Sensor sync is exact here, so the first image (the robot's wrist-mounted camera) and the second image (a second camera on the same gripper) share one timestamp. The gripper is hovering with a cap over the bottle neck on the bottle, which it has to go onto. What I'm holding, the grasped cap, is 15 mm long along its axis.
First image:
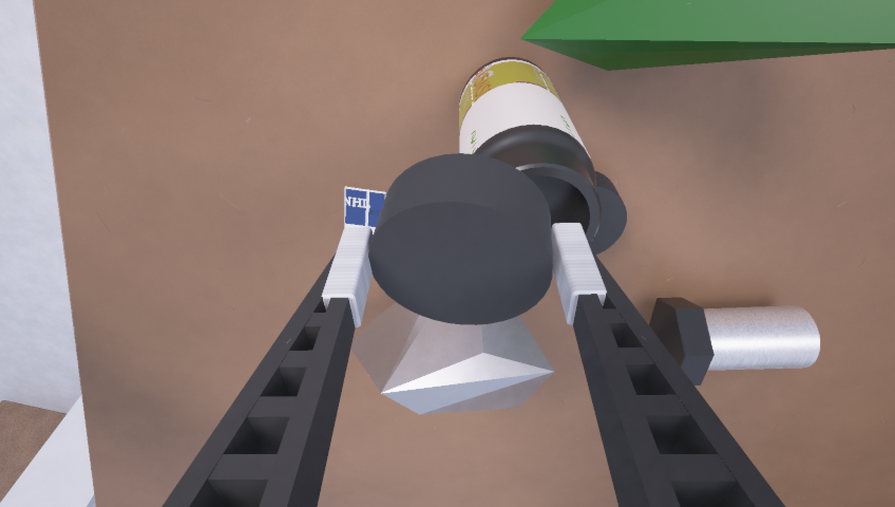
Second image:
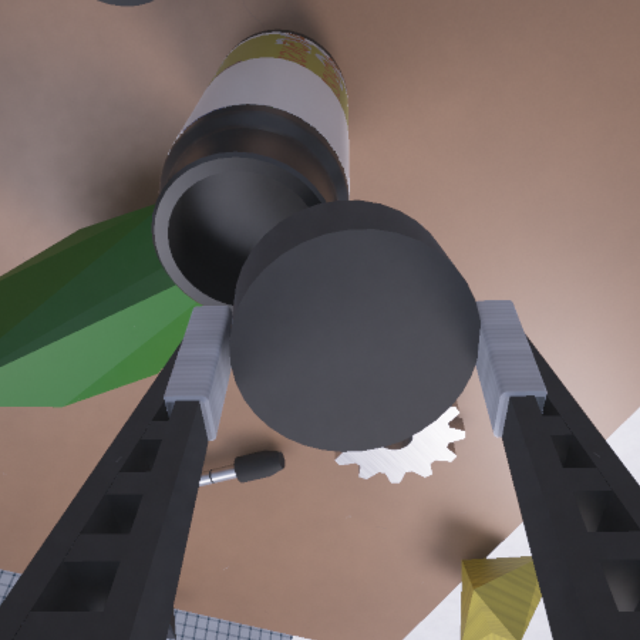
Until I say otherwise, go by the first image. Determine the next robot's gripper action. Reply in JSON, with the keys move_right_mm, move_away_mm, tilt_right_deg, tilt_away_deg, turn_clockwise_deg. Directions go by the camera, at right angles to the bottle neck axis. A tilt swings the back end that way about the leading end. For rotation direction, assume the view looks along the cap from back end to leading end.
{"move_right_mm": 16.9, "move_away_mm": 10.5, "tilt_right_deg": 8, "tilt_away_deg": -8, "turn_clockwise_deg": 0}
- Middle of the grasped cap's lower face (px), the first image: [465, 222]
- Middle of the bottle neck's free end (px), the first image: [535, 224]
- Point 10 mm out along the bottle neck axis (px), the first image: [540, 246]
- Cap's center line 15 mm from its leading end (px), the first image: [458, 270]
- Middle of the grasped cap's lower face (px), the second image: [345, 309]
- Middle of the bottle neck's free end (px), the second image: [244, 244]
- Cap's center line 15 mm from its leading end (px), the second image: [356, 349]
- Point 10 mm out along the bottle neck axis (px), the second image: [237, 273]
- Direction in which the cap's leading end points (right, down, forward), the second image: [-0.09, -0.48, 0.87]
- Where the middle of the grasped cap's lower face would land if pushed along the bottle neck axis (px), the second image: [345, 278]
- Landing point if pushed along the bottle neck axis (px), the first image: [464, 200]
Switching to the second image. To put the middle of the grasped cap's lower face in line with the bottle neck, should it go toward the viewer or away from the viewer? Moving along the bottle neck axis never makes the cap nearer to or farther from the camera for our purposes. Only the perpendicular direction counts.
Toward
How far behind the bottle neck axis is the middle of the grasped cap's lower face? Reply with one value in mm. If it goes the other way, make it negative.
4.4
